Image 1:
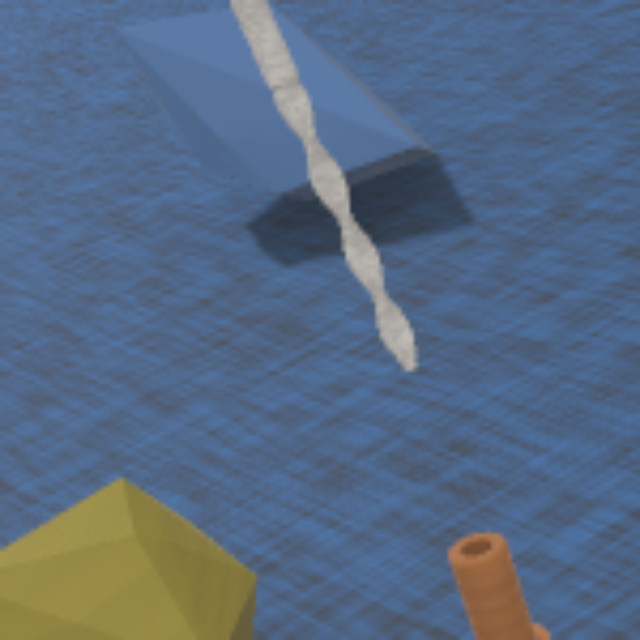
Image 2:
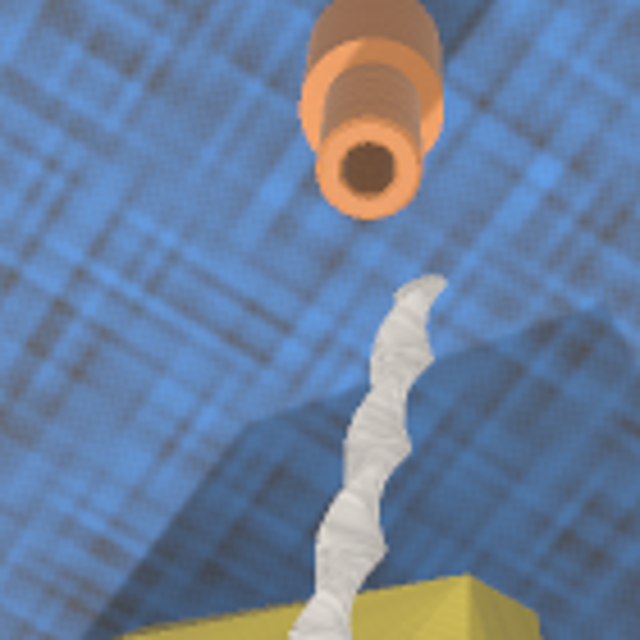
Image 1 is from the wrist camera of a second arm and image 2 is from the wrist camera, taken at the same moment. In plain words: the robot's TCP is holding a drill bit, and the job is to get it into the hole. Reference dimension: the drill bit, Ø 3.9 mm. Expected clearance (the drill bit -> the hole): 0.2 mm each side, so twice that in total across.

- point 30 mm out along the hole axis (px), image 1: [412, 349]
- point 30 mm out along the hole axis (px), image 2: [363, 307]
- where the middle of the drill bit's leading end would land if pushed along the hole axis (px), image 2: [417, 158]
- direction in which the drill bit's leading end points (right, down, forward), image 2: [0.21, -0.57, 0.79]
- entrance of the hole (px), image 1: [476, 546]
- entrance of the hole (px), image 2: [369, 170]

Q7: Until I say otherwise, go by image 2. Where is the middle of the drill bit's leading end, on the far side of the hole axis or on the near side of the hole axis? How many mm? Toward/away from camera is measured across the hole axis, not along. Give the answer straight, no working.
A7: near side, 0.9 mm

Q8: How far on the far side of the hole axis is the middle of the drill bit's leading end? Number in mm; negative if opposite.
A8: -0.9
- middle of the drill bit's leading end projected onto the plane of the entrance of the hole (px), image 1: [474, 561]
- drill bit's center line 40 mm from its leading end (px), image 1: [270, 50]
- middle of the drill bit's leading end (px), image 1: [411, 367]
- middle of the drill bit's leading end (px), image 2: [420, 290]

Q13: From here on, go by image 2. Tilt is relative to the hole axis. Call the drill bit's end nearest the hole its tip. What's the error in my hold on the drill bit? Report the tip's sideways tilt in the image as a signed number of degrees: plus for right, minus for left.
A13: 8°
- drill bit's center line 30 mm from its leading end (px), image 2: [342, 578]

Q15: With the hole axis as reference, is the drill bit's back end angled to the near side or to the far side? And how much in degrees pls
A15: far side, 11°

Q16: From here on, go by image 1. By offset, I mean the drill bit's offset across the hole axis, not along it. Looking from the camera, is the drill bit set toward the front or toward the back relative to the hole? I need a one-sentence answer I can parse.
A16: It is set toward the front.

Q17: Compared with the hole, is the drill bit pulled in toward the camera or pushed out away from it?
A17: Pulled in

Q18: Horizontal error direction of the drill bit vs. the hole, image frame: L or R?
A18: L
